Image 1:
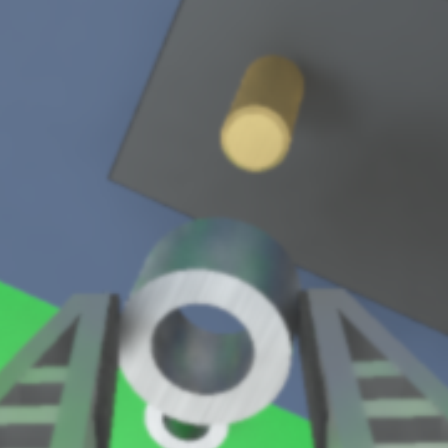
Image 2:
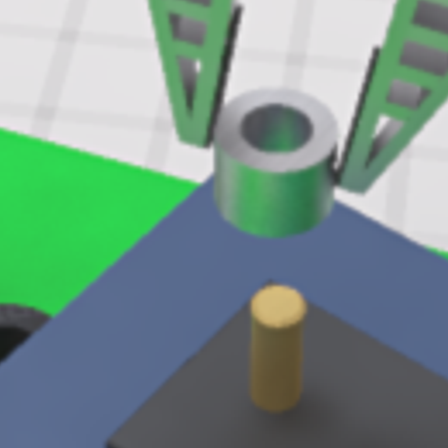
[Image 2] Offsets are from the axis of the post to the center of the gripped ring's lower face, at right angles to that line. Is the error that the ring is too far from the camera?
No

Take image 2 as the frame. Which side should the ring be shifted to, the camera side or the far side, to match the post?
The far side, 5.6 mm.

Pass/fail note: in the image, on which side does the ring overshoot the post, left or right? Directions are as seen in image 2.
Left

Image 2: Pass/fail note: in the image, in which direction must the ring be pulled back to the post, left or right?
Right
